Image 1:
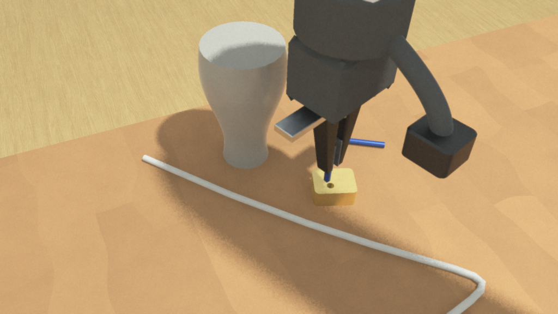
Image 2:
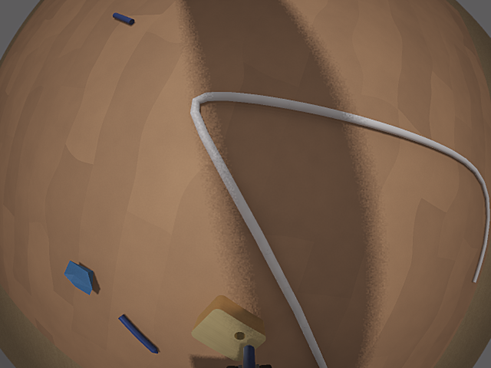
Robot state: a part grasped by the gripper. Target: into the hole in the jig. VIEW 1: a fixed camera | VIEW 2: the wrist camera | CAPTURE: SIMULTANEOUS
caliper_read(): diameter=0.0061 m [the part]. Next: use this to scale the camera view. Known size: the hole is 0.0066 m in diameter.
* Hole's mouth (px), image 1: x=330, y=185
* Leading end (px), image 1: x=326, y=182
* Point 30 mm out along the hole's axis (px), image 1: x=333, y=162
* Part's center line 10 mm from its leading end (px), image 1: x=327, y=174
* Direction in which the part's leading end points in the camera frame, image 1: [-0.02, 0.70, 0.72]
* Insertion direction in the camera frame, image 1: [-0.03, 0.70, 0.71]
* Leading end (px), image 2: x=248, y=344
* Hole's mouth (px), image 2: x=239, y=335
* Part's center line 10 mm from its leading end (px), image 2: x=249, y=356
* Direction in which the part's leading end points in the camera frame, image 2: [-0.01, 0.04, 1.00]
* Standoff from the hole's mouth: 7.8 mm
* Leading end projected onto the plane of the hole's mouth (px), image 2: x=248, y=336
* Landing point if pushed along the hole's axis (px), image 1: x=325, y=187
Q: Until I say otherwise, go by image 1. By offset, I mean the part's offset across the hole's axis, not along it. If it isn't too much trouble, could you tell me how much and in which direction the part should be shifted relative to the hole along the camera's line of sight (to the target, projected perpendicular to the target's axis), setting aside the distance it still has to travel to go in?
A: 3.7 mm away from the camera
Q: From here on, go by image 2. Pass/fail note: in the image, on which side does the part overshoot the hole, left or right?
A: Right
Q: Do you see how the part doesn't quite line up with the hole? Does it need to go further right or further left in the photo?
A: It needs to go further left.
